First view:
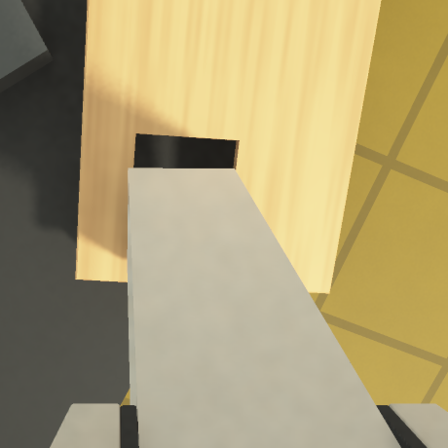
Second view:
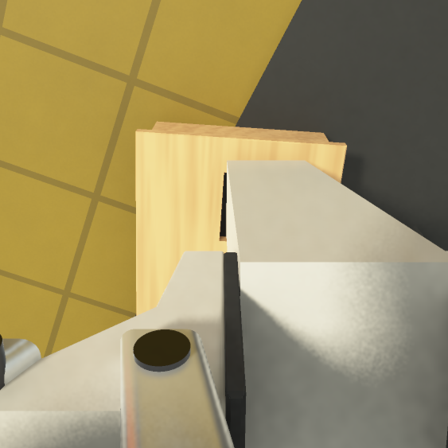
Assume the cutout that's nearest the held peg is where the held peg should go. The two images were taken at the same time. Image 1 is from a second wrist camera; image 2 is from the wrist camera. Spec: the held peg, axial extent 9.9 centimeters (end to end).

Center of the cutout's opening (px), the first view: (182, 190)
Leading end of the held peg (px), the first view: (178, 219)
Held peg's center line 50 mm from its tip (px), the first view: (203, 324)
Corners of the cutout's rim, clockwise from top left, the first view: (135, 133), (239, 140), (227, 243), (128, 237)
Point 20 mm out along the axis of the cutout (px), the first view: (195, 198)
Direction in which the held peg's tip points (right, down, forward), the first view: [0.00, -0.51, 0.86]
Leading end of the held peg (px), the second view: (265, 198)
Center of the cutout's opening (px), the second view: (259, 210)
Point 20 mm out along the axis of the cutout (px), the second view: (262, 239)
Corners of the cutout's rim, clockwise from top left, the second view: (223, 172), (301, 177), (292, 245), (219, 240)
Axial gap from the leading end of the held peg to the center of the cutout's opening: 0.51 cm
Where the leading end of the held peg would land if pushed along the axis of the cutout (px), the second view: (264, 192)
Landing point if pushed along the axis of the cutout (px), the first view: (175, 216)
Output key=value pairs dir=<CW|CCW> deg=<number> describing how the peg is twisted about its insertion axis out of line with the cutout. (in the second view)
dir=CCW deg=3.7
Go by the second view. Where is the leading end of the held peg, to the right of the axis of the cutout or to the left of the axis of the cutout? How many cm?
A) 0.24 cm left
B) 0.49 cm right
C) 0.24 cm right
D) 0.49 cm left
C
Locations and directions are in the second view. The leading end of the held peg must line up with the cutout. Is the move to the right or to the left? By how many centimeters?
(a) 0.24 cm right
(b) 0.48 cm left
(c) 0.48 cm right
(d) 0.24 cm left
d
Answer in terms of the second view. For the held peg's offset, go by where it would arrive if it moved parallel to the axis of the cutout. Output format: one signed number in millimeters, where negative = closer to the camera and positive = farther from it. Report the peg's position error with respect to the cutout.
-6.0
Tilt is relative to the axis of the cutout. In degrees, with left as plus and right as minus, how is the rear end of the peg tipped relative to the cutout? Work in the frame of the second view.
-3.5°
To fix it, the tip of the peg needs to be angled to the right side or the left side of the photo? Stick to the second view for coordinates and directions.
It needs to be angled to the right side.
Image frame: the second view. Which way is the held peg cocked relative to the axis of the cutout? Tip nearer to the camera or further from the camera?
Further
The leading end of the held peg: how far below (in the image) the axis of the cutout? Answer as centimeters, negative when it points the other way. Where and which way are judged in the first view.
0.63
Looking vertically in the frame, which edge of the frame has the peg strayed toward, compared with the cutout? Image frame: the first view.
The bottom edge
